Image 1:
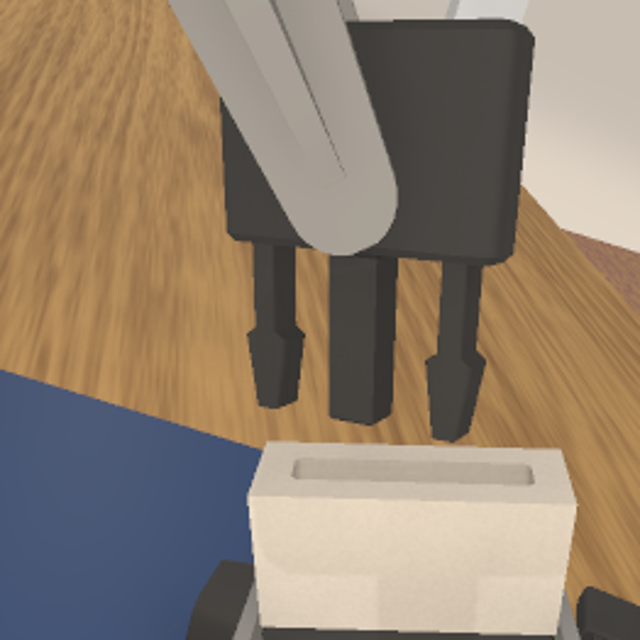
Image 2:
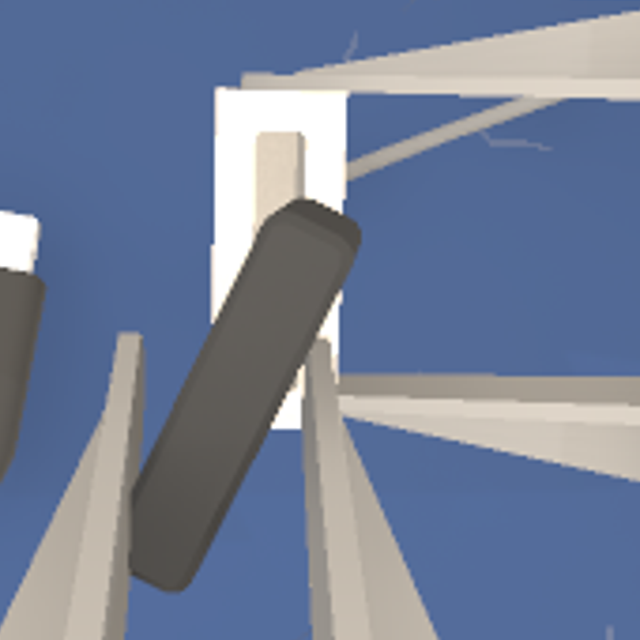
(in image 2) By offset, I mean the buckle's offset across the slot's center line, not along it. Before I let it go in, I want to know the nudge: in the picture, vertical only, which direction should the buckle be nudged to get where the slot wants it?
Up
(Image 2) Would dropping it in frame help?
No
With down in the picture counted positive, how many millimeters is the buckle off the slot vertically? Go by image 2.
7 mm
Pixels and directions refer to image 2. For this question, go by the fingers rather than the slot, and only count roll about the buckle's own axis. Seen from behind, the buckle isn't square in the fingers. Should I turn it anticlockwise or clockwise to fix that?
anticlockwise
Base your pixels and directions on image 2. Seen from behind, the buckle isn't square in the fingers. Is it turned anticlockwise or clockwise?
clockwise
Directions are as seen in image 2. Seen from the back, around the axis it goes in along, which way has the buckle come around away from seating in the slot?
Clockwise
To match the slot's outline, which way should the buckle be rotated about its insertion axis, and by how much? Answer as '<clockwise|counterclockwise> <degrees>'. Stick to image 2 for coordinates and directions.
counterclockwise 25
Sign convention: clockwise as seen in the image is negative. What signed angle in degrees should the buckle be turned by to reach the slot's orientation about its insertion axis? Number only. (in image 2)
25
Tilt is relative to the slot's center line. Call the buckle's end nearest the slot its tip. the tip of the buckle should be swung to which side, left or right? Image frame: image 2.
left
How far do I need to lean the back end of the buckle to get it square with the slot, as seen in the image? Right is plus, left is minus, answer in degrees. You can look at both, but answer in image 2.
8°
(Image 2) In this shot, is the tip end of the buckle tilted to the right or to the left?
It's tilted to the right.
